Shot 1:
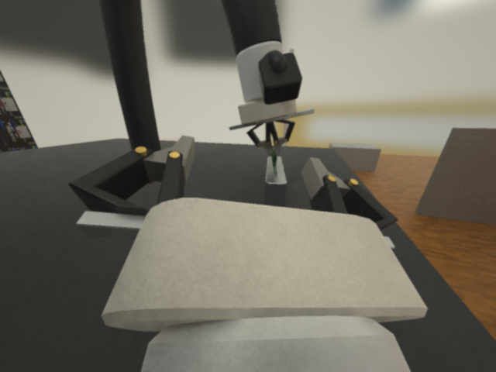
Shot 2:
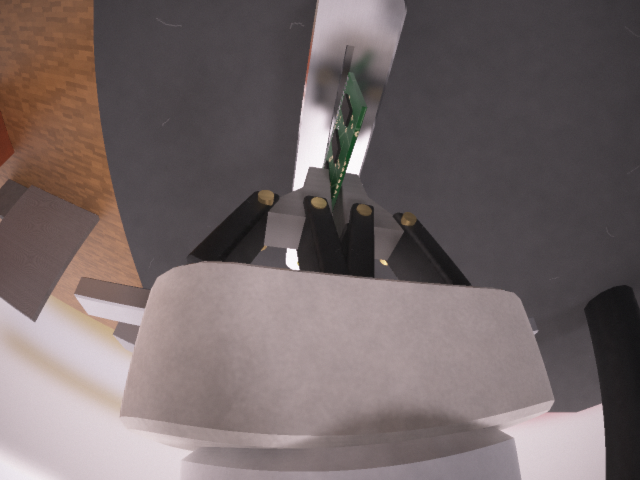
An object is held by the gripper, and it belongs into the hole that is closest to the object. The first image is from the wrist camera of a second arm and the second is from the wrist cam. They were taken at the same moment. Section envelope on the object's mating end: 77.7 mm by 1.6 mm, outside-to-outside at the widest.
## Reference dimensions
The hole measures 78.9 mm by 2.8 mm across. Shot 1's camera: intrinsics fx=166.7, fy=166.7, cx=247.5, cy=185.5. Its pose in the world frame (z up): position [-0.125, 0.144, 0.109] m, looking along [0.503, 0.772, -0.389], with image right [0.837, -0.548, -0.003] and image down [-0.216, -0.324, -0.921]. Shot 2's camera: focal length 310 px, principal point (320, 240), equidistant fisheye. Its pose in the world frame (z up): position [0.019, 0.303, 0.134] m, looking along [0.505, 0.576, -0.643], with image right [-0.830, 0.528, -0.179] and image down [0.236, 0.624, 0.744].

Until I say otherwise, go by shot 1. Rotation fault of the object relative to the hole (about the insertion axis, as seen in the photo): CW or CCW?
CW
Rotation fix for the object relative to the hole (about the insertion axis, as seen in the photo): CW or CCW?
CCW
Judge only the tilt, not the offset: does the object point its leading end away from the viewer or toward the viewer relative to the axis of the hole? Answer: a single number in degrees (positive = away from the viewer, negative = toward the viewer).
3.8
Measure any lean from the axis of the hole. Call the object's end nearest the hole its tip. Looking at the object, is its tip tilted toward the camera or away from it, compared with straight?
away
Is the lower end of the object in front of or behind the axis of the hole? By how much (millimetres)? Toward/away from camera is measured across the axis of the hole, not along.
Behind, 8.8 mm
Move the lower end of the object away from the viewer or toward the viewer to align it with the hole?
Toward
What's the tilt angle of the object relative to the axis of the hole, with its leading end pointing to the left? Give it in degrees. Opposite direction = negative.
-11.4
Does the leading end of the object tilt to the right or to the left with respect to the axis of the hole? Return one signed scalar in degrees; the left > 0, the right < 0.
-11.4
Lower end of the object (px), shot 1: (276, 165)
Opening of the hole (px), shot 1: (275, 169)
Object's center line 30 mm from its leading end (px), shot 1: (273, 149)
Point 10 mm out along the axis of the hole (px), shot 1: (276, 163)
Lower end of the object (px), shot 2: (326, 159)
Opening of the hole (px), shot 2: (331, 137)
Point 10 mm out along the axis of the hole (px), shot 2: (327, 149)
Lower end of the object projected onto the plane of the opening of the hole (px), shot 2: (327, 154)
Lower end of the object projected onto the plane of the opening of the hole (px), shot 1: (275, 167)
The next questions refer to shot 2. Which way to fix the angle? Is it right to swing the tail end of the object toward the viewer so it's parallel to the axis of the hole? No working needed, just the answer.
No
